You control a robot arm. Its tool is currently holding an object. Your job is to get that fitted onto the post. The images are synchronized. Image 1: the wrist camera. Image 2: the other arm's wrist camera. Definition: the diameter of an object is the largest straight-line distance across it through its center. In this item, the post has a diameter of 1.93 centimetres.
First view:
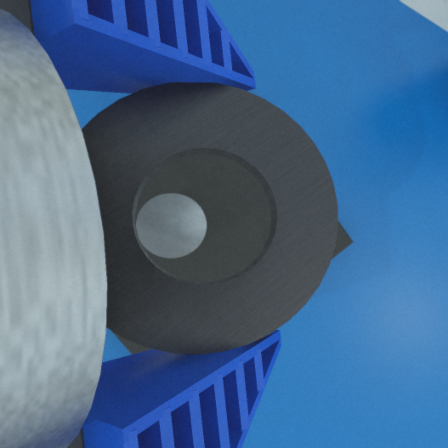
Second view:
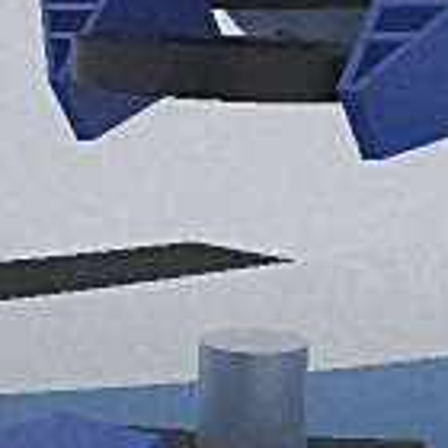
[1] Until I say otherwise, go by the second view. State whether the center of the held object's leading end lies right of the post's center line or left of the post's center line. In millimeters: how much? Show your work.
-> Leading end at (234, 85), post at (253, 340)
Gap along the axis ≈ 44.7 mm
Pushed straight on, it lands at (226, 350)
Its miss has a component of 27.3 px left
Scale that way ≈ 5.84 px/mm
Offset = 27.3 / 5.84 = 4.7 mm
Final answer: 4.7 mm left
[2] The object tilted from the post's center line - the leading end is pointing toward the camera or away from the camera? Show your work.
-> If it were straight, the object would be seen about 88° from end-on
It's seen about 85° from end-on
Its tail end leans 88 - 85 = 3° toward the camera, so its leading end points away from the camera
Final answer: away
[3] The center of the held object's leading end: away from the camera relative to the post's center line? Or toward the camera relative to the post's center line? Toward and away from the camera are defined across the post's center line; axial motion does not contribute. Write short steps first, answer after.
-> Leading end at (234, 85), post at (253, 340)
Gap along the axis ≈ 44.7 mm
Pushed straight on, it lands at (226, 350)
Its miss has a component of 11.0 px toward the camera
Scale that way ≈ 1.34 px/mm
Offset = 11.0 / 1.34 = 8.2 mm
Final answer: toward
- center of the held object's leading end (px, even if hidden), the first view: (206, 217)
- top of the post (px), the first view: (172, 225)
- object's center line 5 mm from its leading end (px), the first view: (208, 216)
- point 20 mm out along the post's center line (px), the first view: (167, 225)
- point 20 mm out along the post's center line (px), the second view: (257, 227)
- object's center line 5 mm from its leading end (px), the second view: (236, 55)
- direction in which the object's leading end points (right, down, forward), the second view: [-0.05, 1.00, 0.02]
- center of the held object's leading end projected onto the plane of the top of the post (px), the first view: (205, 219)
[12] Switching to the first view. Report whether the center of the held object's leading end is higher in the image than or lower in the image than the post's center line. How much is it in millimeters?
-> 1.8 mm higher
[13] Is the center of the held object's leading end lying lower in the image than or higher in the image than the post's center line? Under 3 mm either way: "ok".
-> ok
